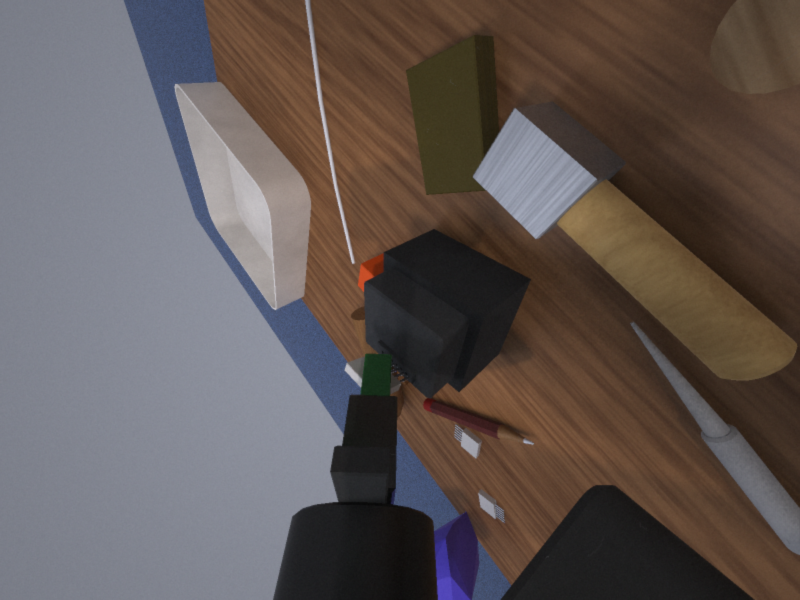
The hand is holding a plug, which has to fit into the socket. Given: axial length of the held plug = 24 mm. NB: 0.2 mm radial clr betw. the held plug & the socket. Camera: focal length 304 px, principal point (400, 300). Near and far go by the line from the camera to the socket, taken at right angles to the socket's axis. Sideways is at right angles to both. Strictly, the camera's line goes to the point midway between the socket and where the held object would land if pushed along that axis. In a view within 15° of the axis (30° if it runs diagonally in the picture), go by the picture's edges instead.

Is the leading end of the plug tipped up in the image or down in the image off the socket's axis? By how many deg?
down, 10 degrees
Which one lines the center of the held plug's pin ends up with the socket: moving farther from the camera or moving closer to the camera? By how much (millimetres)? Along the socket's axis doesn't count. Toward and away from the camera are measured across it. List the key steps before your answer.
Leading end at (396, 366), socket at (393, 362)
Gap along the axis ≈ 1.5 mm
Pushed straight in, it lands at (398, 364)
Its miss has a component of 2.3 px closer to the camera
Scale that way ≈ 0.86 px/mm
Offset = 2.3 / 0.86 = 2.7 mm
Answer: farther, 2.7 mm
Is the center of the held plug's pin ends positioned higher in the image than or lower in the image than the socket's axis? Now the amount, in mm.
lower, 2.2 mm
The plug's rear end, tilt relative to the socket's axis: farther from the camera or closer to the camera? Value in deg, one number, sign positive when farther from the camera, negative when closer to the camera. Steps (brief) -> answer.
If it were straight, the plug would be seen about 65° from end-on
It's seen about 46° from end-on
Its rear end leans 65 - 46 = 19° closer to the camera, so its leading end points farther from the camera
Answer: -19
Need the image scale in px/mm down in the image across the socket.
2.0
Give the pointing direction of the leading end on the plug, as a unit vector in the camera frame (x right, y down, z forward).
[0.66, -0.13, 0.74]
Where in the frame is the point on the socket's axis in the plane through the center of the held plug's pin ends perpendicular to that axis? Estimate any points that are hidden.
(391, 364)
